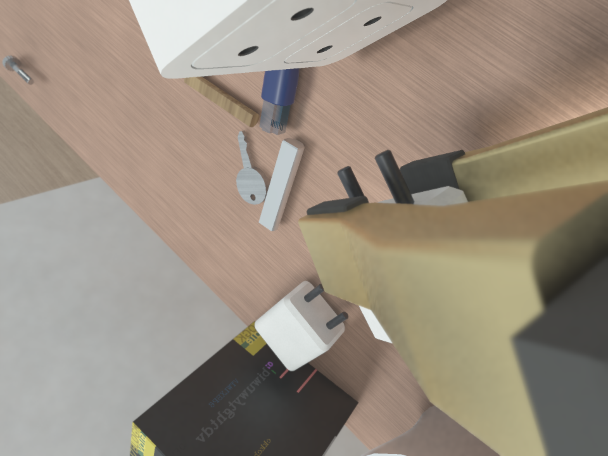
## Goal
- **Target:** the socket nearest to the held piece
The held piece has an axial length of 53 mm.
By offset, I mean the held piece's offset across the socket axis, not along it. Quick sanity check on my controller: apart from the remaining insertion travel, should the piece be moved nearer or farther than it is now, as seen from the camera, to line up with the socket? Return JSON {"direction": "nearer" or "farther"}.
{"direction": "nearer"}
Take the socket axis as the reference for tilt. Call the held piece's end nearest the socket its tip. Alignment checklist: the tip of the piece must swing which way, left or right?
right
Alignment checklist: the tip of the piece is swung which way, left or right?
left
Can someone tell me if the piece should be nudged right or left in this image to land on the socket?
It should be nudged left.
